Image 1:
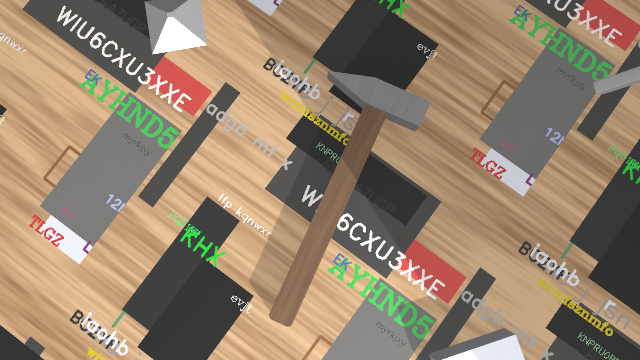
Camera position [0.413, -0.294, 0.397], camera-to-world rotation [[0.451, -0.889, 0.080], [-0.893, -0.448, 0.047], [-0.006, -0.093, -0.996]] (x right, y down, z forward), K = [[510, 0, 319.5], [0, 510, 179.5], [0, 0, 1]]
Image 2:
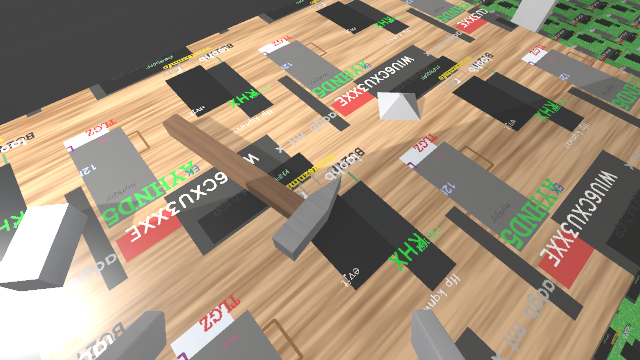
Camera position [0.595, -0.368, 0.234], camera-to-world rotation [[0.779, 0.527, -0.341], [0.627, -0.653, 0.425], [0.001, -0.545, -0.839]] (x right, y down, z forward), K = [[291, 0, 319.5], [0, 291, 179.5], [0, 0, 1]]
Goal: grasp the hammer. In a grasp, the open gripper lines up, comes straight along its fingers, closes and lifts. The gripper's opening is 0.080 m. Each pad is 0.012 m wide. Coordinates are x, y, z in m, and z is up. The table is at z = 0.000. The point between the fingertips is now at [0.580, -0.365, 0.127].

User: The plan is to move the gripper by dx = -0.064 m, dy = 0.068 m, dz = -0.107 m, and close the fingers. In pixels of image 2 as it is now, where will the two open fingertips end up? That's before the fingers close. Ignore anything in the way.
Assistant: [248, 214] and [347, 214]

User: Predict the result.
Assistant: It slips out of the fingers as they lift.
